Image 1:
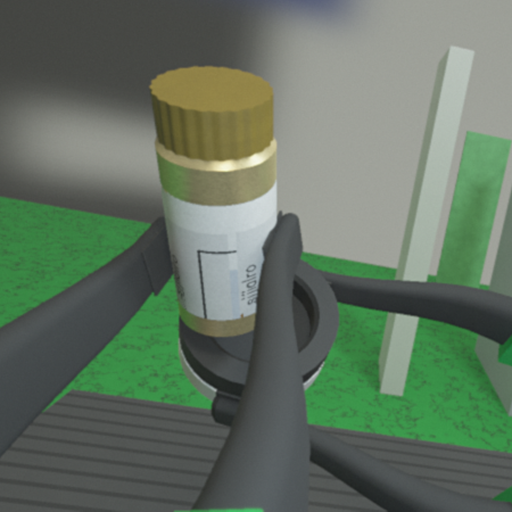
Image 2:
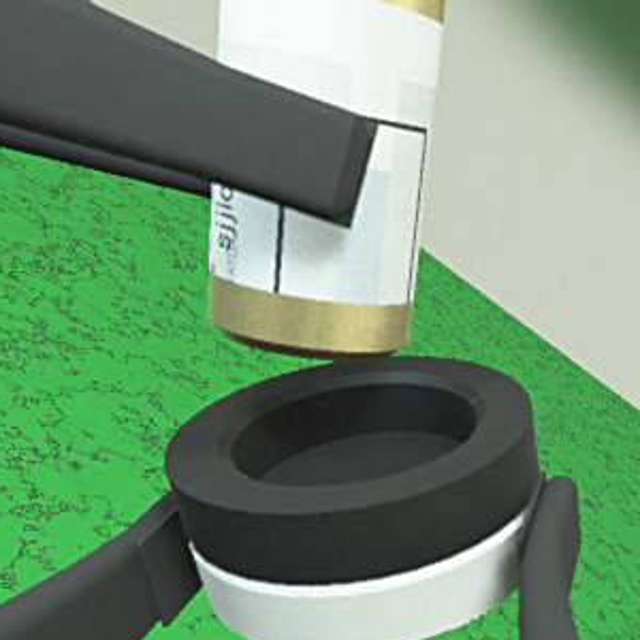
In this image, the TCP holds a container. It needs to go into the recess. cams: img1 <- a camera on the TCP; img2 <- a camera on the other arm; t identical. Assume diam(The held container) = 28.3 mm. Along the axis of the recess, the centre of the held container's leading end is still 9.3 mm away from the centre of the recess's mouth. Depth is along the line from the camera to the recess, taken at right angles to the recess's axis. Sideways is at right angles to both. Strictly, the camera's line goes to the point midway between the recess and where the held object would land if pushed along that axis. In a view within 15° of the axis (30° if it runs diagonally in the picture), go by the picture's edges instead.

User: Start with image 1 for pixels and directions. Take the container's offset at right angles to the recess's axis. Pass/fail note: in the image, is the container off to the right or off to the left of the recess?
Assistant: Off to the left
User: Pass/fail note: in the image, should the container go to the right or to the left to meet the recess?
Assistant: To the right
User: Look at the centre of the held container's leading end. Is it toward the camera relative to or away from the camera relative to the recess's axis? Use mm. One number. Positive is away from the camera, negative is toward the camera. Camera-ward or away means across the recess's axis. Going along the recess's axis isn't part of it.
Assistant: -5.7
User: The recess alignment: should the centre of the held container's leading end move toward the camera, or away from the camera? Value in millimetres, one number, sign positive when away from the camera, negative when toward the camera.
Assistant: +5.7
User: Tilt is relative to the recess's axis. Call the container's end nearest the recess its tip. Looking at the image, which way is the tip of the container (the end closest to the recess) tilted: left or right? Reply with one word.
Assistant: right
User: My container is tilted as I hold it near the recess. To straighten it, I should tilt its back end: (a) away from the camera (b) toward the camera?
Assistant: b
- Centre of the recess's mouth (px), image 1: [263, 311]
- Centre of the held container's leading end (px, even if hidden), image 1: [228, 307]
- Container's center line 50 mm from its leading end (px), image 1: [219, 166]
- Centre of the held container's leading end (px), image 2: [310, 341]
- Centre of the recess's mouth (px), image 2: [355, 422]
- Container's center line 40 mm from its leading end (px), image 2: [332, 57]
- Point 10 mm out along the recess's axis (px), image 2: [341, 359]
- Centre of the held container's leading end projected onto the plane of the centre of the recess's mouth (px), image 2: [323, 397]
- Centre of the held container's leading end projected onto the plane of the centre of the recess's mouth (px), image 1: [226, 321]
